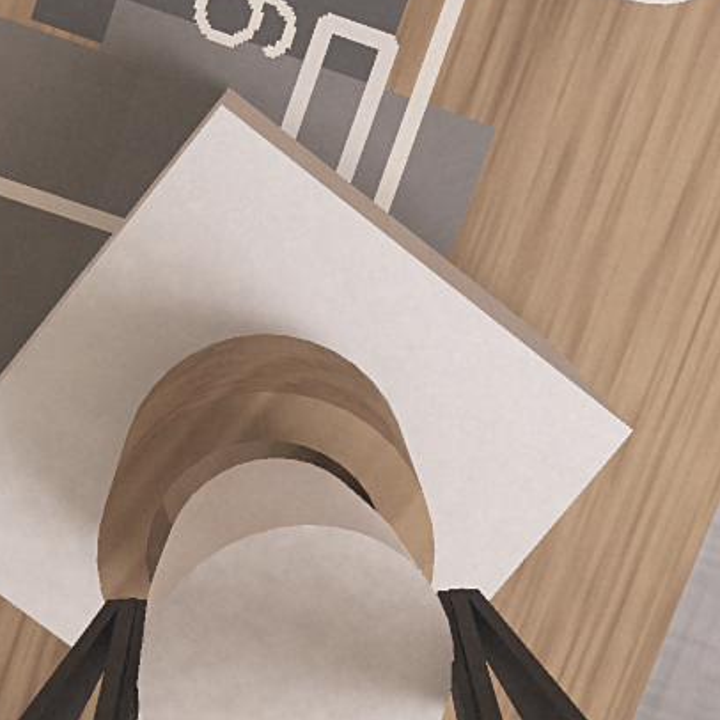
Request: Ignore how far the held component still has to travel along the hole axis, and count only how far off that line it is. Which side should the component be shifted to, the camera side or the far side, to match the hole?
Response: The far side, 4.4 mm.
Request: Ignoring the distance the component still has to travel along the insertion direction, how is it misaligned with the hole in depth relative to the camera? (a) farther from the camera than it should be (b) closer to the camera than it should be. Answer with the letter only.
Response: b
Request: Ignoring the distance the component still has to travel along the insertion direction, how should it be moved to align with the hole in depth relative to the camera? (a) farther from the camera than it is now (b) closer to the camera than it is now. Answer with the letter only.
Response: a
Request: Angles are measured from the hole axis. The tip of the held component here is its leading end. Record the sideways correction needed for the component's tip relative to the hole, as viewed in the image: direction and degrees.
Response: Right, 6.1°
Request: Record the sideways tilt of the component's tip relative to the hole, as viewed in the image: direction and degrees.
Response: Left, 6.1°
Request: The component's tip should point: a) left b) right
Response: b
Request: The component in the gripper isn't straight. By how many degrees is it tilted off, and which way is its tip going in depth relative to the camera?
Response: 2.2°, tip toward the camera
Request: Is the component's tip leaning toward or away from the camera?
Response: It's leaning toward the camera.
